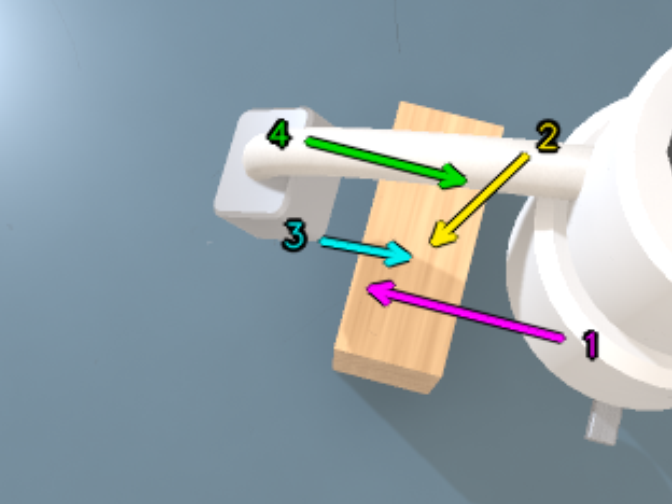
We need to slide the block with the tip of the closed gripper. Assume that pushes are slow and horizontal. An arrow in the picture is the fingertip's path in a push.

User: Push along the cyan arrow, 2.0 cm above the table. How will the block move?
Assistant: It slides along with almost no turn.

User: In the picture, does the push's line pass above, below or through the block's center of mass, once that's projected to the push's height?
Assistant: Through it

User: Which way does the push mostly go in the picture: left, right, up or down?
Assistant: right

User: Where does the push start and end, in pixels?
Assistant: From (323, 241) to (406, 257)
